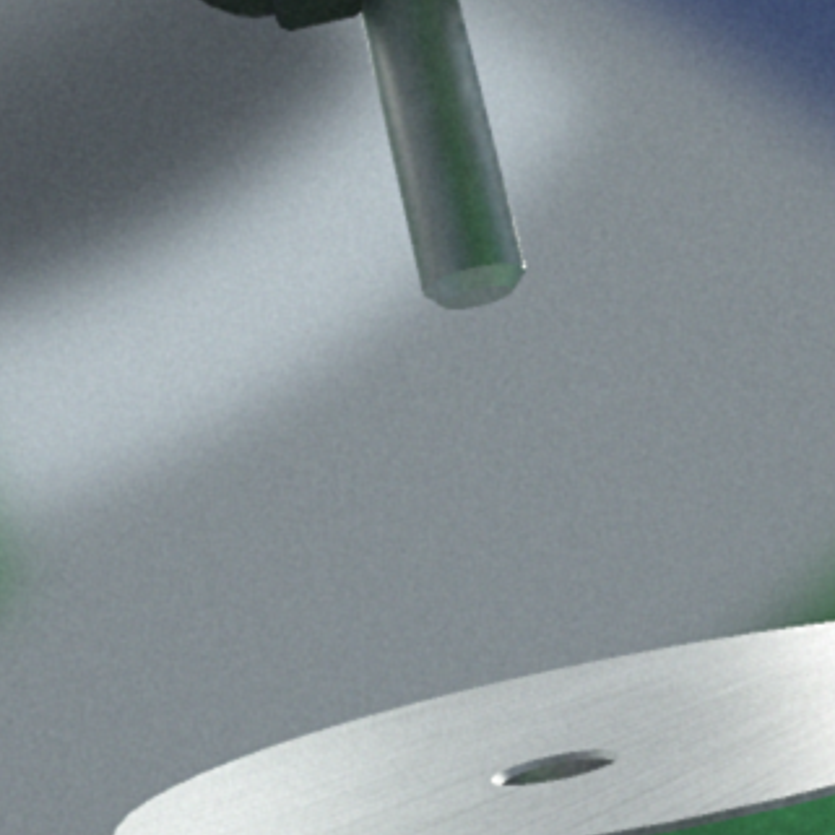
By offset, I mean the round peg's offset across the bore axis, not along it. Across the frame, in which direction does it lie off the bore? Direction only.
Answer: right
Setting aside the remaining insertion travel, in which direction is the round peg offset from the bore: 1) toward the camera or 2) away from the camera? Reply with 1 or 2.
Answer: 1
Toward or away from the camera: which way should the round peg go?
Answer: Away from the camera
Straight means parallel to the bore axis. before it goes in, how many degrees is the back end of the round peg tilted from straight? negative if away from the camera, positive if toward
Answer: +2°
